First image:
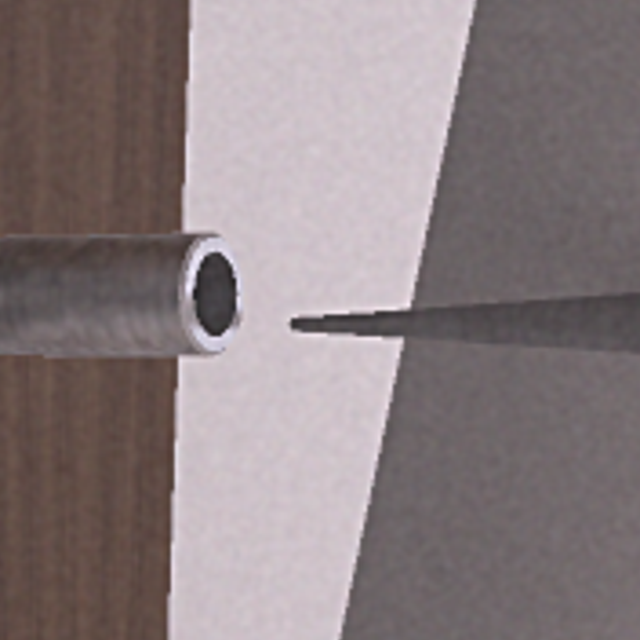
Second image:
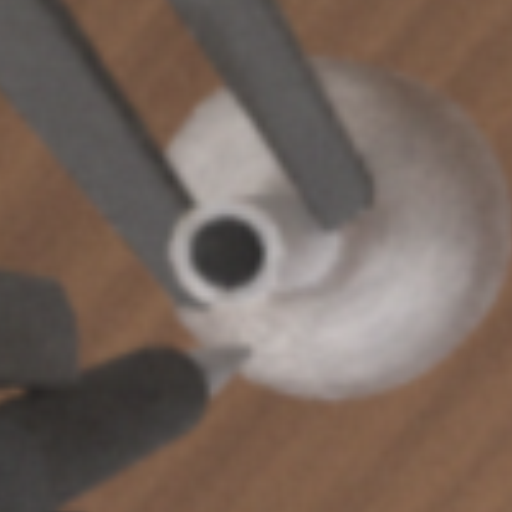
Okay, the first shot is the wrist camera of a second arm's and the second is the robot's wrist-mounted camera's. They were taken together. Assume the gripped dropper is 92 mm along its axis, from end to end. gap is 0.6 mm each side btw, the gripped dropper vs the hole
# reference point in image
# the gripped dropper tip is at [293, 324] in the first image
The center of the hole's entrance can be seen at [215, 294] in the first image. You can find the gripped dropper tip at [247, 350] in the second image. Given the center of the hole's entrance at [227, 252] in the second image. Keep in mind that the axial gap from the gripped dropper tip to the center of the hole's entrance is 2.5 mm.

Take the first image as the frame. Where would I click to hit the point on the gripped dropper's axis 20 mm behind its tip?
[502, 323]
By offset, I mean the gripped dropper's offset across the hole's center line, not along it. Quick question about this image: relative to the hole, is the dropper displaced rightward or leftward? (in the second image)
It's displaced rightward.
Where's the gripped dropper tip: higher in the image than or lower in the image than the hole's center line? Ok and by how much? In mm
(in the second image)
9.2 mm lower
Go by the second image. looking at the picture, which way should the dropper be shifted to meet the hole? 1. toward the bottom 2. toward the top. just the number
2
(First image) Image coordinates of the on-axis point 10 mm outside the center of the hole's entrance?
[322, 293]
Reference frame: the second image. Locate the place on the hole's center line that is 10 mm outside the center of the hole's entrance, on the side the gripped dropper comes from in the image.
[207, 257]
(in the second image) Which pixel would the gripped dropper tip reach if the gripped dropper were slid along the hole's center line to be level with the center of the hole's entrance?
[252, 348]
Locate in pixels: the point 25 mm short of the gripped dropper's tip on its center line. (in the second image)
[197, 374]
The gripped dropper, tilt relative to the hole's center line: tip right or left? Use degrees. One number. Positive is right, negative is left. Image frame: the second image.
0
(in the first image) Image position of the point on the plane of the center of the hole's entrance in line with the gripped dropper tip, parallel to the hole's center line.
[267, 324]
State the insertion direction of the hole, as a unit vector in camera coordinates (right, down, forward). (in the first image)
[-0.95, 0.01, 0.30]
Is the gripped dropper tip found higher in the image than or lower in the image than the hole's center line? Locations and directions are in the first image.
lower
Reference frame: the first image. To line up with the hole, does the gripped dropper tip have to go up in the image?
yes
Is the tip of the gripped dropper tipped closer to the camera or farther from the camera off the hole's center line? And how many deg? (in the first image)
0°
